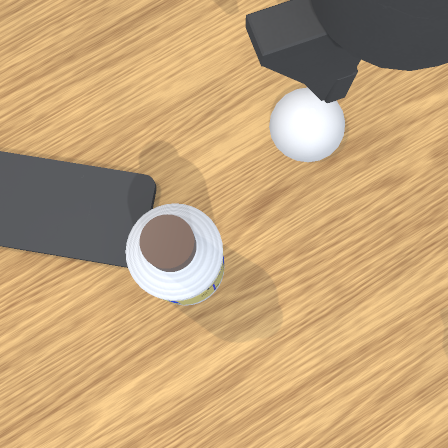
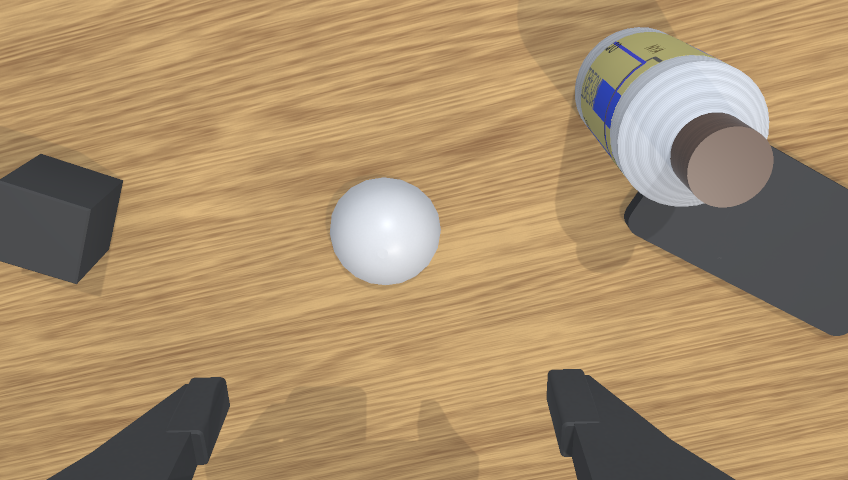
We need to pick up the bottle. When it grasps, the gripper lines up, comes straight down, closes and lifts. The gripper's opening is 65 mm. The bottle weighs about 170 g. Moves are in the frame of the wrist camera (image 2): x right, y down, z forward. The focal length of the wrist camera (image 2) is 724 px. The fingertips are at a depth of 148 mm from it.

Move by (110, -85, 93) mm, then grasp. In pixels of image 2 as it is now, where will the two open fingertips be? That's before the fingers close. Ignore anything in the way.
(633, 77) and (830, 72)

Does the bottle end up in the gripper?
No.

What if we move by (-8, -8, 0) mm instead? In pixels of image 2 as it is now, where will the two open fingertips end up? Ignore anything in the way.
(190, 353) and (508, 345)

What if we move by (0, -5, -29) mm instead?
(181, 395) and (576, 386)

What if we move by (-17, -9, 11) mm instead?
(164, 339) and (461, 332)

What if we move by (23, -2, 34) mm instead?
(357, 357) and (616, 351)

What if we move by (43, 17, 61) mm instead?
(435, 407) and (660, 402)

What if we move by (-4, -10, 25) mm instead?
(240, 329) and (512, 323)
